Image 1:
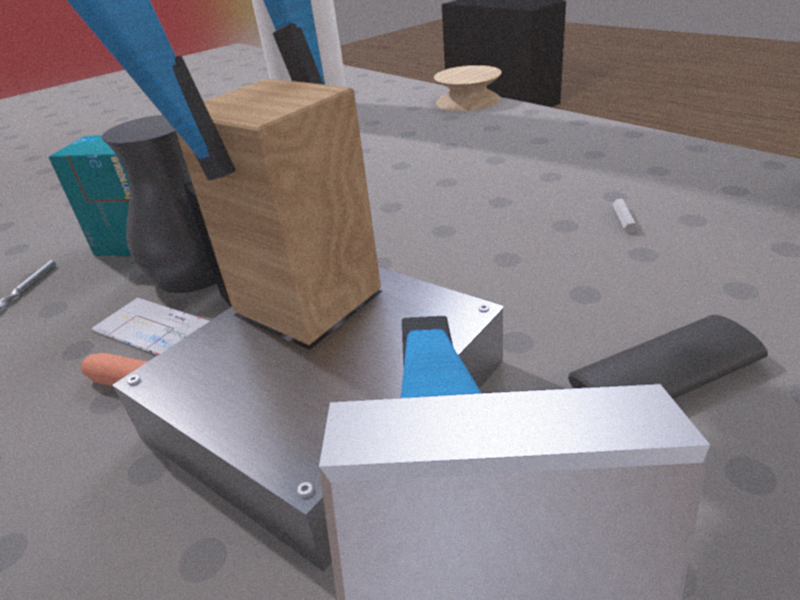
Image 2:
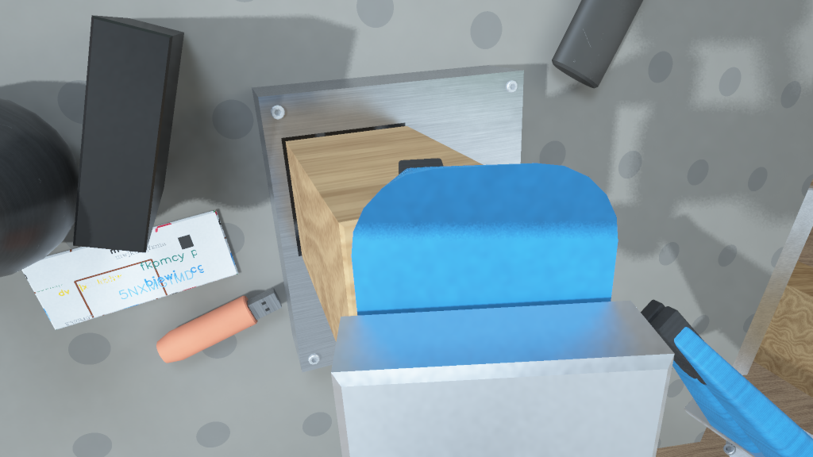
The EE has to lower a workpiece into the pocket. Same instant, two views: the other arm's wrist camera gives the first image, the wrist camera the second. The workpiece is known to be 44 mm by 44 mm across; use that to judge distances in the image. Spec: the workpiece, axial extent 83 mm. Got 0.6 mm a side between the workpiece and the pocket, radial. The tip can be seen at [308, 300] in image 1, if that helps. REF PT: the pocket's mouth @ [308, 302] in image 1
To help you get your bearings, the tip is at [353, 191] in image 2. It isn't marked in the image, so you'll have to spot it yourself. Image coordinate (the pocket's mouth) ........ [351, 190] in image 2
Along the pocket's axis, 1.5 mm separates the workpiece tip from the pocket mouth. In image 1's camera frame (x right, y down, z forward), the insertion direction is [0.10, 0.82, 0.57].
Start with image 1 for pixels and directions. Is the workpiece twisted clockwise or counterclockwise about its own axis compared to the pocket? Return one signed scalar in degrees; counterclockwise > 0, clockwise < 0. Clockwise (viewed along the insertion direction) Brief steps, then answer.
Across its tip, its midline runs from [271, 327] to [341, 276]
Matched to the pocket, that would run from [271, 327] to [341, 276]
So it's rolled about 0°
So: 0

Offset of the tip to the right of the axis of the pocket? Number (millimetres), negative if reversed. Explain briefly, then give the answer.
Tip at [308, 300], pocket at [308, 302]
Gap along the axis ≈ 1.5 mm
Pushed straight in, it lands at [308, 303]
Its miss has a component of 0.2 px right
Scale that way ≈ 2.4 px/mm
Offset = 0.2 / 2.4 = 0.1 mm
So: 0.1

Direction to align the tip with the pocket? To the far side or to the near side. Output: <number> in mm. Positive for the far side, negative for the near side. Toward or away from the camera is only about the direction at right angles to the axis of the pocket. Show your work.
Image 1: tip at [308, 300], pocket at [308, 302]
Image 2: tip at [353, 191], pocket at [351, 190]
Let g be the gap along the axis, d the offset away from image 1's camera, and s the offset to the right in image 1
s ≈ 0.1 mm
In image 1 it looks 1.0 mm out along the axis: 0.83 g + 0.55 d = 1.0
In image 2 it looks 1.0 mm out along the axis: 0.37 g - 0.88 d - 0.29 s = 1.0
Solving: g = 1.5 mm, d = -0.5 mm
So: 0.5
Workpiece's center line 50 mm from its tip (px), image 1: [283, 190]
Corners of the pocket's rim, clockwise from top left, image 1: [232, 315], [307, 264], [383, 290], [309, 350]
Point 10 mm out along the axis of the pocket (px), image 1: [304, 283]
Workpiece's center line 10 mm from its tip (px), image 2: [360, 200]
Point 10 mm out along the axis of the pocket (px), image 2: [358, 198]
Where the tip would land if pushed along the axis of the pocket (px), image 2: [352, 190]
